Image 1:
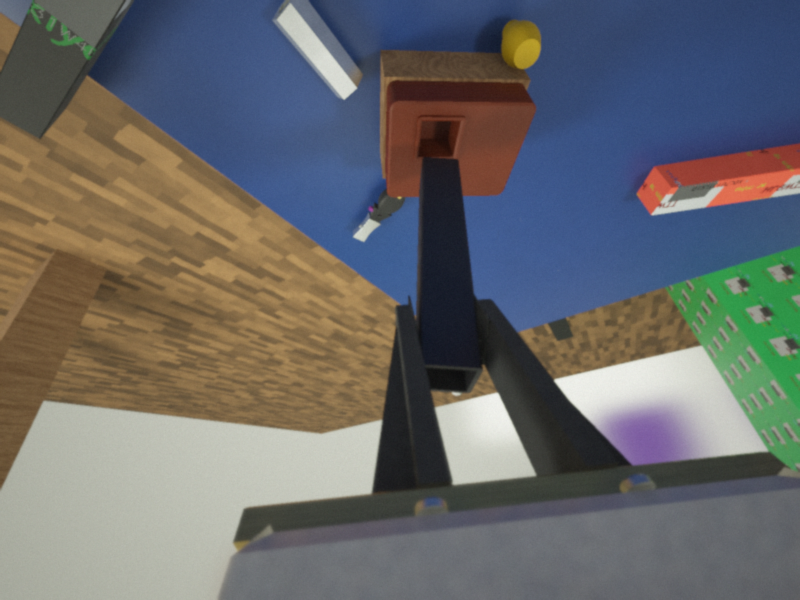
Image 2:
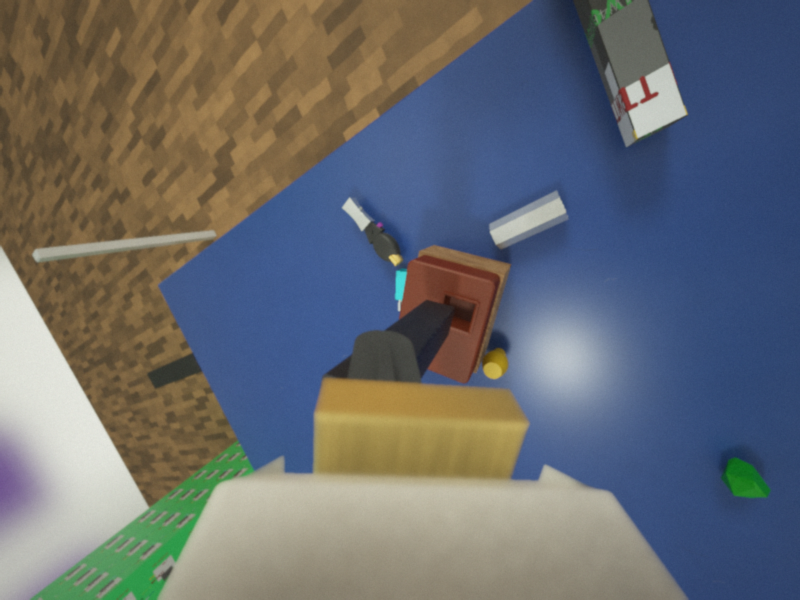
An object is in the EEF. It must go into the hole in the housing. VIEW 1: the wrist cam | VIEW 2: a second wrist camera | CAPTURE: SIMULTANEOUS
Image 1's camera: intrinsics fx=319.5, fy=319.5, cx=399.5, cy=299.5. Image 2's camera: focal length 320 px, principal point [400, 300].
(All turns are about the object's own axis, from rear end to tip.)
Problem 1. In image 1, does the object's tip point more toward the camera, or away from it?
away
